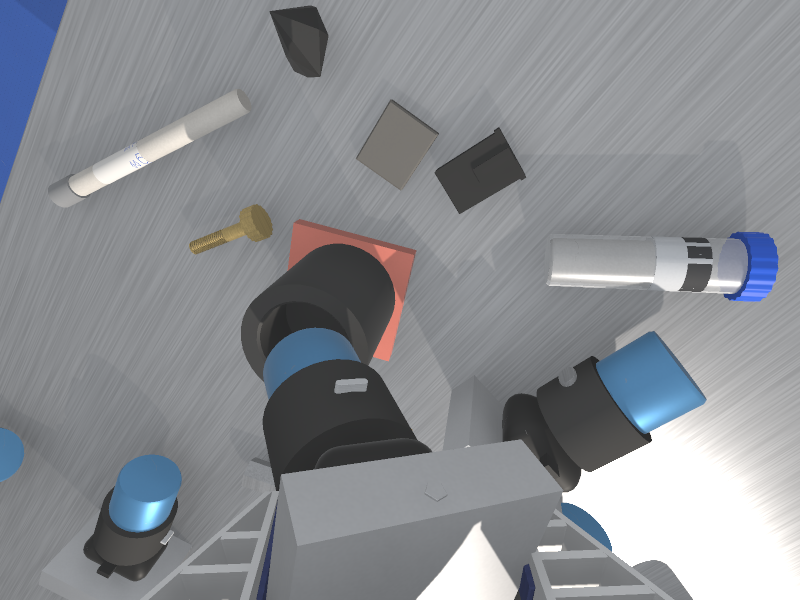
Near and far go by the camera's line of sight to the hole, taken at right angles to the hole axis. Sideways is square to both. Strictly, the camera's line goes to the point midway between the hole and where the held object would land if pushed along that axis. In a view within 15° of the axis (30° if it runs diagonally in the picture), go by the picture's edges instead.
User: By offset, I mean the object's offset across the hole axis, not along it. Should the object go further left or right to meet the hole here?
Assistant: left
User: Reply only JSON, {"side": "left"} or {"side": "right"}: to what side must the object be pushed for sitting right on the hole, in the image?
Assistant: {"side": "left"}
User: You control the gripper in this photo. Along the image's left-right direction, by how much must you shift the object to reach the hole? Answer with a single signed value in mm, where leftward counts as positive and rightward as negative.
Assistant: +5 mm
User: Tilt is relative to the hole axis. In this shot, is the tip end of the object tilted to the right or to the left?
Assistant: It's tilted to the left.
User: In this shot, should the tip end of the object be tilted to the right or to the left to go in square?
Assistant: It should be tilted to the right.
